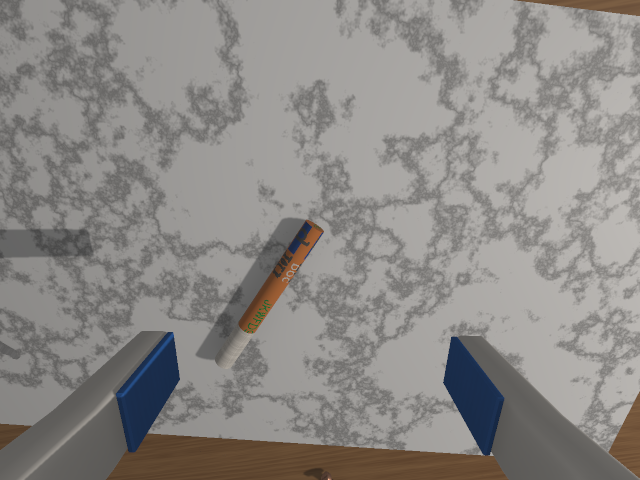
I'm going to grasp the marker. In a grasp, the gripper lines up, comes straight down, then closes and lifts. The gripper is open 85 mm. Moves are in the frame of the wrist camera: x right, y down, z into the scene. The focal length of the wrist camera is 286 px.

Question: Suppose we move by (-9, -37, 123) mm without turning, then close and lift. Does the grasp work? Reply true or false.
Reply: true

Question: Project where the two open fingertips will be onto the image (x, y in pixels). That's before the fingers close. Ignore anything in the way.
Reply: (248, 238) and (362, 241)
